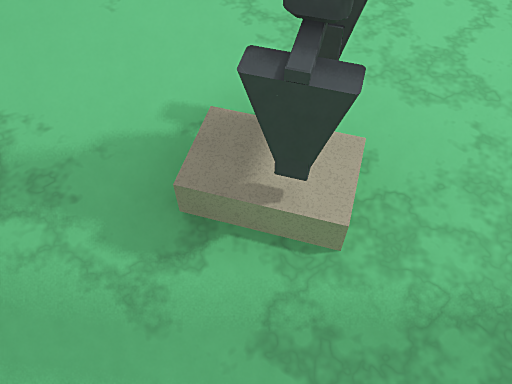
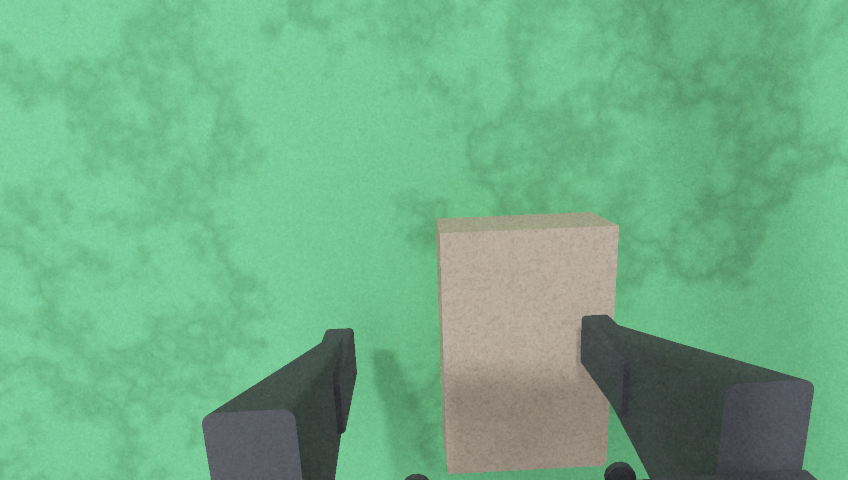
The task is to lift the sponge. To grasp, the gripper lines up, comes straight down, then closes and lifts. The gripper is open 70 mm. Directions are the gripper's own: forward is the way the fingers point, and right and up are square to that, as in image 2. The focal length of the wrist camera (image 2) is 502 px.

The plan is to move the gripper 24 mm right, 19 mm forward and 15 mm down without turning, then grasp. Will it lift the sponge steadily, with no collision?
Yes.
